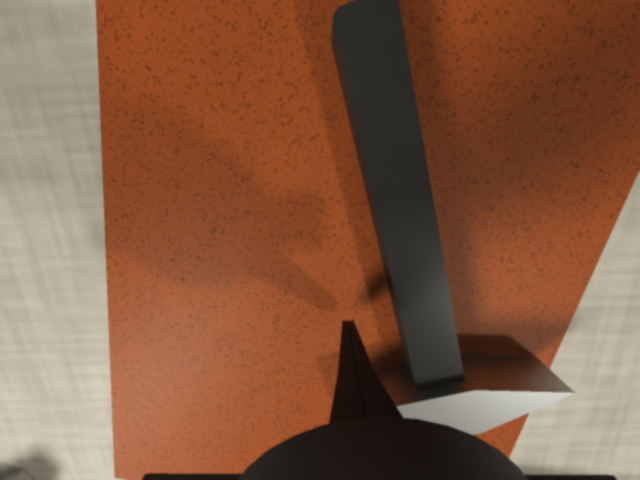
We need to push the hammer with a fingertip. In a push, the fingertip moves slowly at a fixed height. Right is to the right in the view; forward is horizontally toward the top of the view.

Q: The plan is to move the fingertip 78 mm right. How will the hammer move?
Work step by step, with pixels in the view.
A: The push goes from (347, 325) to (508, 327).
In the view, it goes mostly right.
The center of mass is at (430, 382). Projected to the push's height, it's at (428, 378).
The push's line passes above the center of mass.
Pushing right, above the center of mass, turns it clockwise.
Answer: It slides, and turns clockwise by about 55° (seen from above).

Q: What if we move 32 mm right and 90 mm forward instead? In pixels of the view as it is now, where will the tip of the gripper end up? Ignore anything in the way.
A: (432, 128)

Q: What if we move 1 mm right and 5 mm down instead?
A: (349, 320)
